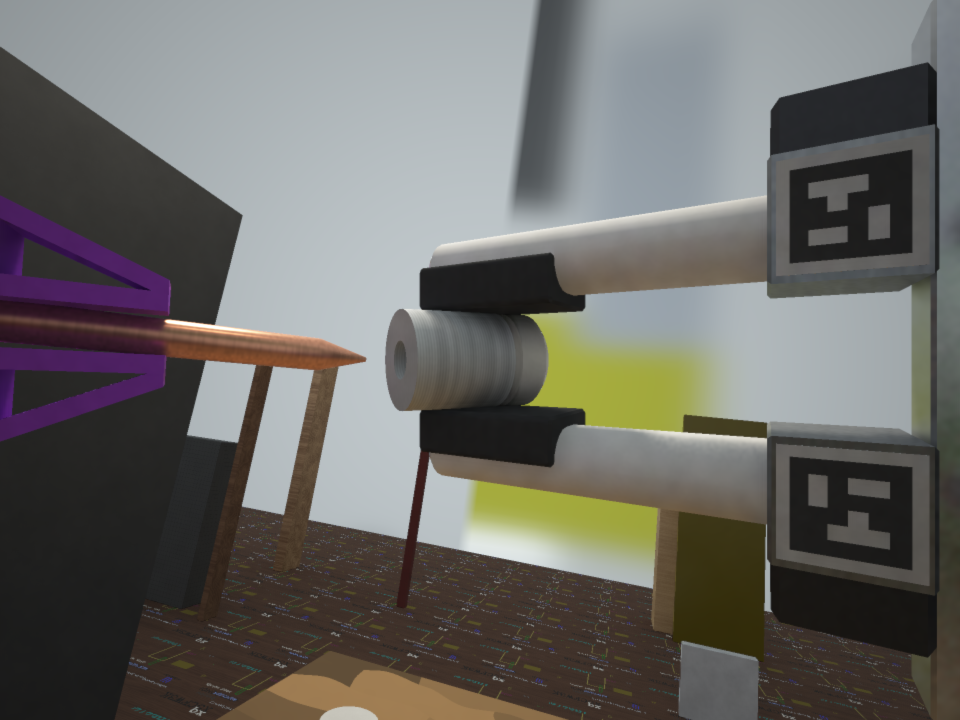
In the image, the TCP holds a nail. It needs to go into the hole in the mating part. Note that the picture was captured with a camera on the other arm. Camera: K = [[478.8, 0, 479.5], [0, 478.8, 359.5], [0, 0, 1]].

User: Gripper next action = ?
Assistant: Tilt the nail's back end 6° down in the image and 4° away from the camera, pivoting on its tip. Move the nail 3.5 mm away from the camera. Then guide it straight in.
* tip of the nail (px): (365, 359)
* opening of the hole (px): (399, 360)
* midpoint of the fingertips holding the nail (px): (167, 334)
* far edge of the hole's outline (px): (394, 359)
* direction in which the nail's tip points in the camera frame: [0.84, 0.10, 0.53]
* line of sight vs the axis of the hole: 72°
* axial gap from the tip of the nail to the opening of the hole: 7.3 mm
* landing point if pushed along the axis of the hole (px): (406, 359)
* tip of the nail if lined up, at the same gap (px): (360, 360)
